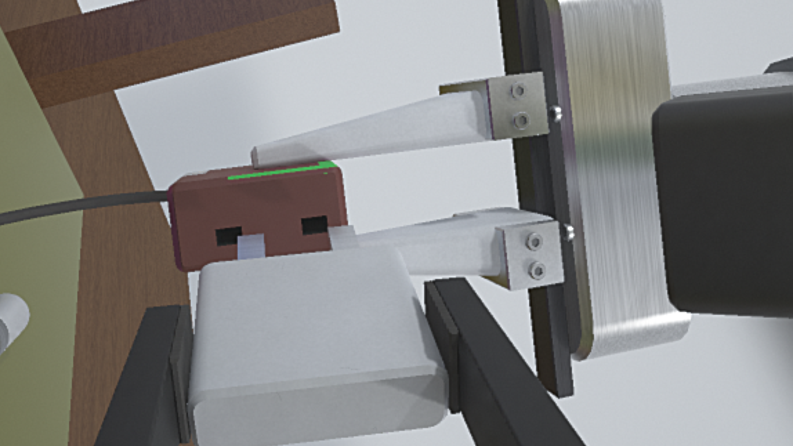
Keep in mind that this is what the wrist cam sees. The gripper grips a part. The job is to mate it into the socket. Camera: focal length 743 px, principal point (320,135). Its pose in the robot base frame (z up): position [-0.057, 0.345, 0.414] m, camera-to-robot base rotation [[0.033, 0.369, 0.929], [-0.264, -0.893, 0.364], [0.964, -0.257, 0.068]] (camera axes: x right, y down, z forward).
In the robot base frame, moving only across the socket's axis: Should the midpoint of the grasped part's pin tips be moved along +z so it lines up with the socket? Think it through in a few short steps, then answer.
Move right ≈ -5.8 mm, along [0.10, -0.23, 0.97]
Move toward the bottom of the picture ≈ -0.2 mm, along [0.40, -0.88, -0.25]
z: -5.8 × 0.97 + -0.2 × -0.25 = -5.6 mm
Answer: No

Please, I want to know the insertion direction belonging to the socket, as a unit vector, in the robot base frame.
[0.91, 0.41, 0.01]

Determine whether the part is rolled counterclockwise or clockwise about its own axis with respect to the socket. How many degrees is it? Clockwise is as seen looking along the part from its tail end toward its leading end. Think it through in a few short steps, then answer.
Across its leading end, its midline runs from (238,242) to (353,231)
Matched to the socket, that would run from (238,243) to (352,229)
So it's rolled about 2° clockwise
Answer: Clockwise, 2°

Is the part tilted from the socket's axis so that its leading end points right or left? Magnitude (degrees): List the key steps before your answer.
Leading end at (296,236)
50 mm back along its center line: (315,372)
If it were straight, that would be at (307,284)
The difference has a component of 9.2 px right
At about 5.51 px/mm, that's 9.2 / 5.51 = 1.7 mm
Its tail end leans asin(1.7 / 50) = 2° that way, so its leading end points left
Answer: Left, 2°

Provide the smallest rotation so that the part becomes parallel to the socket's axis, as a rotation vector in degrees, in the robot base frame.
[-1, 3, -20]

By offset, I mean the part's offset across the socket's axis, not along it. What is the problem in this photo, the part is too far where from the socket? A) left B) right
B

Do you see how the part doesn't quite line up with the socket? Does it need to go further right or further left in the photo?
It needs to go further left.

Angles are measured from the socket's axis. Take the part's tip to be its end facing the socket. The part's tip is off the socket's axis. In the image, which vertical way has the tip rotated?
Up

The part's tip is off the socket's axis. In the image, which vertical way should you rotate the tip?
Down

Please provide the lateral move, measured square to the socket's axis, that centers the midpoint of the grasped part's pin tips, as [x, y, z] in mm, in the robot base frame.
[-0.7, 1.5, -5.5]

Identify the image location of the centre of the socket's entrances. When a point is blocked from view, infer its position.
(272,230)

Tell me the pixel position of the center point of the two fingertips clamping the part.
(310,329)

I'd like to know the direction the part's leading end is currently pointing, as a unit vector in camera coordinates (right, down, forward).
[-0.10, -0.37, 0.92]

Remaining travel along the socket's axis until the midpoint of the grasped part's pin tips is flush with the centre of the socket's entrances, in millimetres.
Hard to tell from nearly end-on: probably 4 to 25 mm. A look from the side would help.

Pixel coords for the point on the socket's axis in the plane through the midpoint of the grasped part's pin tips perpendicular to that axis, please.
(272,236)

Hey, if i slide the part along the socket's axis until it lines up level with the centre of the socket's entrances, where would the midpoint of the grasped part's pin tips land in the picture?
(294,231)
